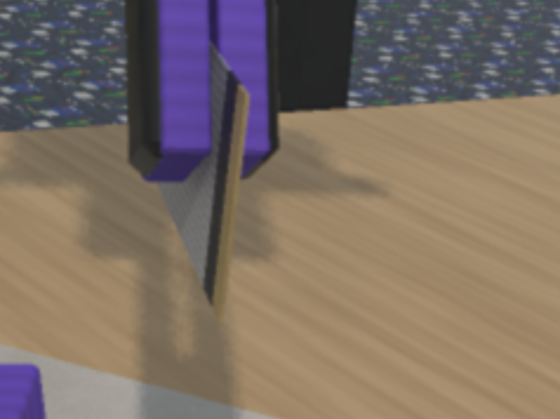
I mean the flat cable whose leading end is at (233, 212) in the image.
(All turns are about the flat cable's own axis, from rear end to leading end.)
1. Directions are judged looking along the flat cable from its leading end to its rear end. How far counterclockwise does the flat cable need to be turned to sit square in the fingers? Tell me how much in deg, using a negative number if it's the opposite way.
3
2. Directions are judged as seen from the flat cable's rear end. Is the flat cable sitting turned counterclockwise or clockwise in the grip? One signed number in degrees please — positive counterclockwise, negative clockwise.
3
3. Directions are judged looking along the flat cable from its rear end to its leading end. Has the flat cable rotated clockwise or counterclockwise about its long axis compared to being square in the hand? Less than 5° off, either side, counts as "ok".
ok
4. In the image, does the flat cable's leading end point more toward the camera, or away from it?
Toward
